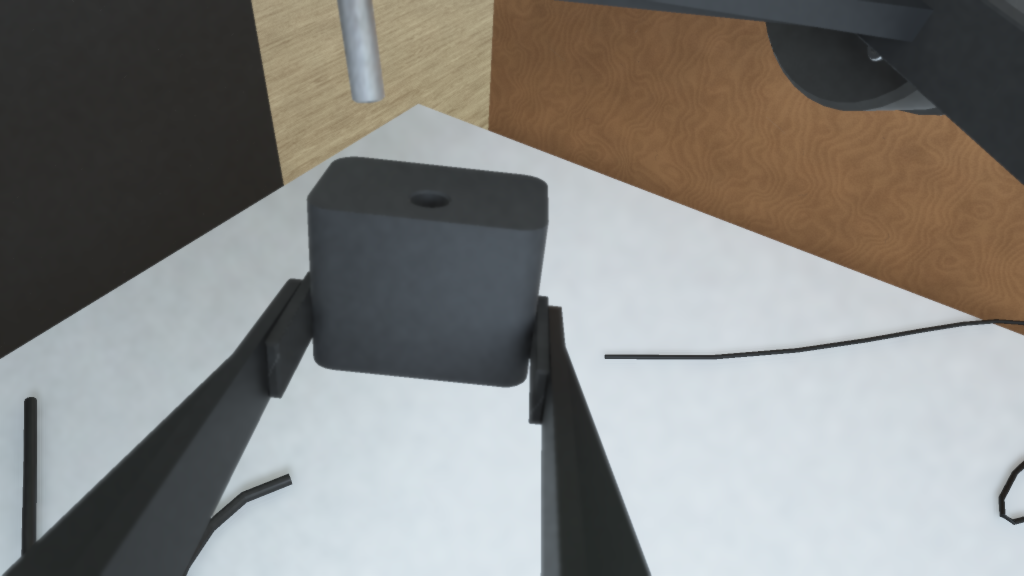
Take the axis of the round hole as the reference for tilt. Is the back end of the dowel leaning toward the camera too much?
No
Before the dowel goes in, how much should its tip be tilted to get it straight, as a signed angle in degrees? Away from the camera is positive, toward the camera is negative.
+3°
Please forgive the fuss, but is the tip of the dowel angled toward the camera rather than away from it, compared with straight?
Yes
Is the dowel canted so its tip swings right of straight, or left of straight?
Right
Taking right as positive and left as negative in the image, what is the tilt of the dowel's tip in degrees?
8°
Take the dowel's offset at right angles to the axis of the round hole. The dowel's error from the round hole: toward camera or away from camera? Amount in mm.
Away from camera, 14.7 mm.
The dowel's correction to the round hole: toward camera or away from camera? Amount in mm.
Toward camera, 14.7 mm.
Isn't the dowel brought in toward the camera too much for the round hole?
No
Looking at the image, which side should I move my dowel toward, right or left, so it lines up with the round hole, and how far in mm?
Right, 10.8 mm
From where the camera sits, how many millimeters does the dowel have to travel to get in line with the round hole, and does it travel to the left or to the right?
10.8 mm, to the right
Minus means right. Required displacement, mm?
-10.8 mm
